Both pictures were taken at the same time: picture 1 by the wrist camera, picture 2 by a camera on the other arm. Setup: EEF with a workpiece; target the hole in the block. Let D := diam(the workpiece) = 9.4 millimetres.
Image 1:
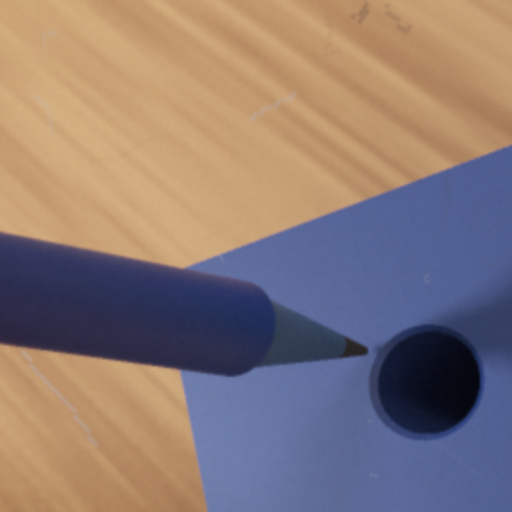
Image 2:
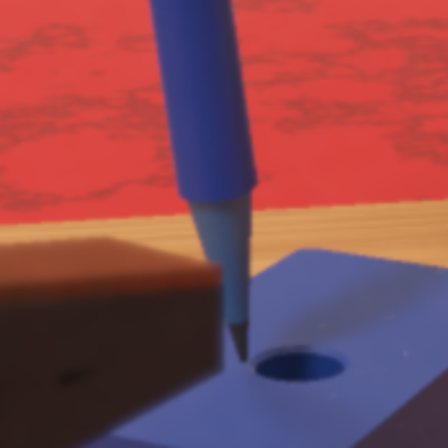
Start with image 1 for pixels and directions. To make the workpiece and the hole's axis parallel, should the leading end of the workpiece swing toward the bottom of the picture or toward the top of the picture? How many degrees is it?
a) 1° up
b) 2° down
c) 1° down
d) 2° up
d
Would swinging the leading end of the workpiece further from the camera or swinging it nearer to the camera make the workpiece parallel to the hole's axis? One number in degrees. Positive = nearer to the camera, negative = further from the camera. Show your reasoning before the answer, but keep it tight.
If it were straight, the workpiece would be seen about 27° from end-on
It's seen about 34° from end-on
Its tail end leans 34 - 27 = 7° further from the camera, so its leading end points nearer to the camera
So: -7
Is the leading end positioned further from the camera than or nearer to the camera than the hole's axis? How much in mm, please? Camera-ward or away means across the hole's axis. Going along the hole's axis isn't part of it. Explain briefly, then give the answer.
Image 1: leading end at [364, 350], hole at [424, 382]
Image 2: leading end at [243, 361], hole at [299, 363]
Let g be the gap along the axis, d the offset away from image 1's camera, and s the offset downward in image 1
s ≈ -2.6 mm
In image 1 it looks 6.2 mm out along the axis: 0.42 g + 0.91 d + 0.02 s = 6.2
In image 2 it looks 0.3 mm out along the axis: 0.93 g - 0.23 d - 0.27 s = 0.3
Solving: g = 1.1 mm, d = 6.3 mm
So: Further, 6.3 mm
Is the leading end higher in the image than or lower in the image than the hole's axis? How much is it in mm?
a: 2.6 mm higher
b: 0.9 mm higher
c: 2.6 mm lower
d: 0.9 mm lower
a
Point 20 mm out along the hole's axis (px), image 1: [327, 374]
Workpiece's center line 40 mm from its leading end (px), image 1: [103, 306]
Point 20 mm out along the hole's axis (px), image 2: [296, 200]
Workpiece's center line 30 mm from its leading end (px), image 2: [207, 118]
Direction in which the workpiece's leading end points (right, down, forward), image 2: [0.14, 0.97, 0.22]
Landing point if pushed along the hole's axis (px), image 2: [244, 370]
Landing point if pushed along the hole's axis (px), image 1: [369, 351]
